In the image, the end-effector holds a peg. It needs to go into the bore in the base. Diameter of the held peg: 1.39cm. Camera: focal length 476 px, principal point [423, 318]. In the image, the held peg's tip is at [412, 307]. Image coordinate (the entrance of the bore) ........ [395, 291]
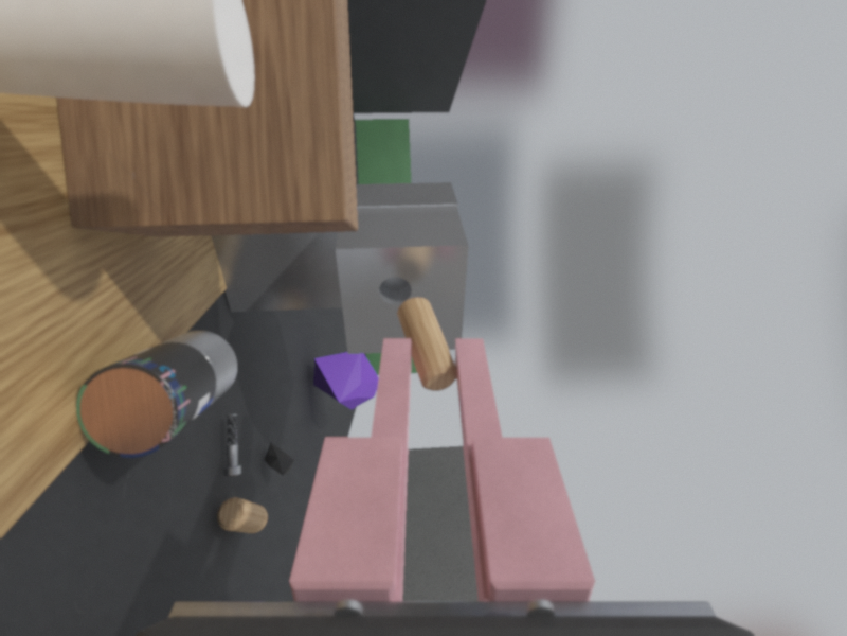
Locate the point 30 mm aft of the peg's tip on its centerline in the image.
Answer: [434, 364]
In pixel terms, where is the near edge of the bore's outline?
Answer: [394, 277]
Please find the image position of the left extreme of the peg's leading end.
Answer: [400, 310]
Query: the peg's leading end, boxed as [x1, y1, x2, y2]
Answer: [400, 297, 425, 316]
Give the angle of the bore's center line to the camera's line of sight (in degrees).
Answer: 34°
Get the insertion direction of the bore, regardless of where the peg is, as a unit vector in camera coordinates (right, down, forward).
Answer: [-0.07, -0.61, 0.79]
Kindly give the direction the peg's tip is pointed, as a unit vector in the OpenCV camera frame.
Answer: [-0.28, -0.70, 0.65]
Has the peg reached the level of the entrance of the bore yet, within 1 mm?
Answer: No
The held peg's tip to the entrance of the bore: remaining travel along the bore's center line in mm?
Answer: 14.2 mm
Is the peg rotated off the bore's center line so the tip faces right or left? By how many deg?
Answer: Left, 12°
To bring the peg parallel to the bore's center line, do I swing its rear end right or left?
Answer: Left
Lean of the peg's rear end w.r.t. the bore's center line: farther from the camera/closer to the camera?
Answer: Farther
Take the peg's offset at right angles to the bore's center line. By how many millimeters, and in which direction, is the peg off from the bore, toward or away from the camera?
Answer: 1.0 mm toward the camera
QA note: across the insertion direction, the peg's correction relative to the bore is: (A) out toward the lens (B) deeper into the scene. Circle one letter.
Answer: B
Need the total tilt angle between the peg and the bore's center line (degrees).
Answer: 15°
